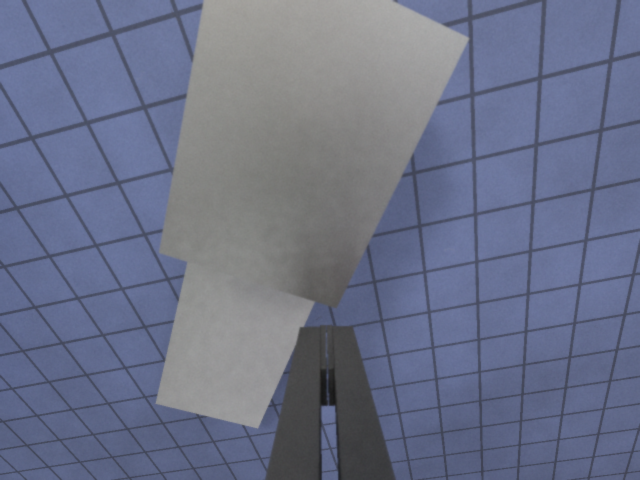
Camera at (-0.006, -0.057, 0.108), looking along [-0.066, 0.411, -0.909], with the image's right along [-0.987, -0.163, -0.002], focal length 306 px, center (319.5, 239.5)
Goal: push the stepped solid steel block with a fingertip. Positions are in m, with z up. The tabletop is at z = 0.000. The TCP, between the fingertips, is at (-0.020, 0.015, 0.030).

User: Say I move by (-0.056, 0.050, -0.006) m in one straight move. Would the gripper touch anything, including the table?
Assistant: No

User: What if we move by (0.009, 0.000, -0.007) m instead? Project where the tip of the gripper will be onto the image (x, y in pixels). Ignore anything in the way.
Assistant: (301, 324)

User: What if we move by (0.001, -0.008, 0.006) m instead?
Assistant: (327, 337)

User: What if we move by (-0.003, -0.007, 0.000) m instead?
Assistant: (340, 327)
